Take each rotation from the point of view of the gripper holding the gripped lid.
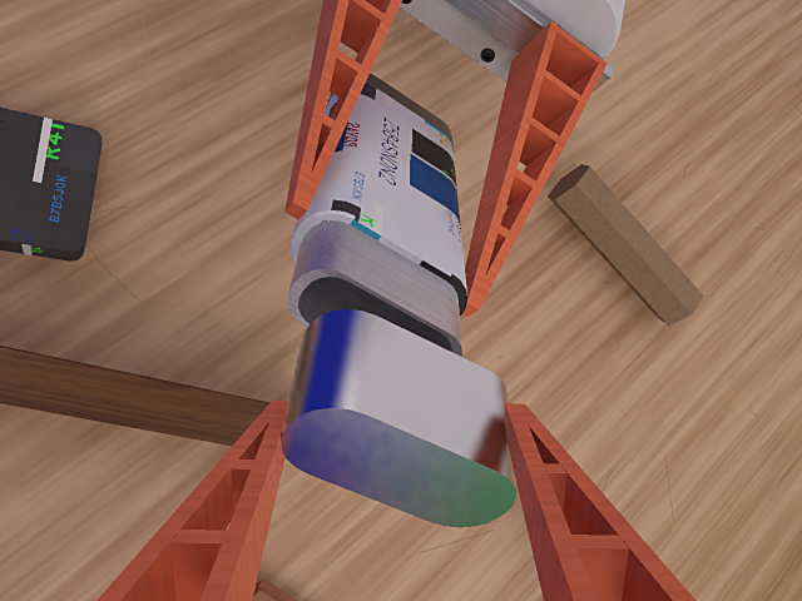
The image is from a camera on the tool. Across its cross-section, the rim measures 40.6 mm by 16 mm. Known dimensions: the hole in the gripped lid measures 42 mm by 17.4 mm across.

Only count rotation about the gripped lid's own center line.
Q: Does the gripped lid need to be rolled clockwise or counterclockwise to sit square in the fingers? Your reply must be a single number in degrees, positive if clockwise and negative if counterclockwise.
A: -31
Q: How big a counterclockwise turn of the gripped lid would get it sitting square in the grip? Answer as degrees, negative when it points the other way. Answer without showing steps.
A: 31
